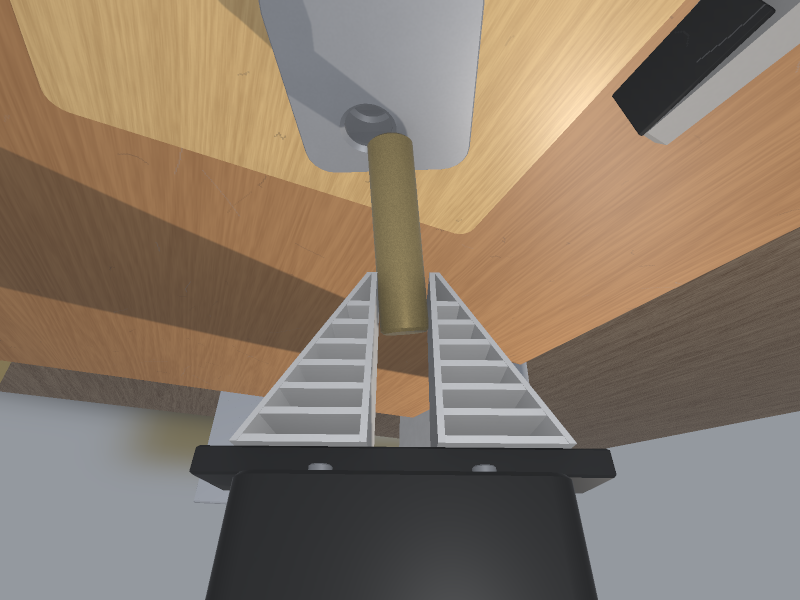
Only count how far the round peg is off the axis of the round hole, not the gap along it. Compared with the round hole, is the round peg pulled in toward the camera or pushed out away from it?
Pushed out

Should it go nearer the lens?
Yes

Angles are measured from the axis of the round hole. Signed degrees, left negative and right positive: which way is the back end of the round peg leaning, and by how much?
+8°

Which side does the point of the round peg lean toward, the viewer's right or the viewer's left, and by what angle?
The viewer's left, 8°

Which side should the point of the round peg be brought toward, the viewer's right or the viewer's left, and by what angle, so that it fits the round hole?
The viewer's right, 8°

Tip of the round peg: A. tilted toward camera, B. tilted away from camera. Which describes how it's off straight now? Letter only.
A

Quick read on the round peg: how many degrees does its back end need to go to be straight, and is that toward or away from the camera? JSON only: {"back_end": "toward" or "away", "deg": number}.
{"back_end": "toward", "deg": 20}

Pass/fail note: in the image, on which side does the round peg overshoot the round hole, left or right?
Right
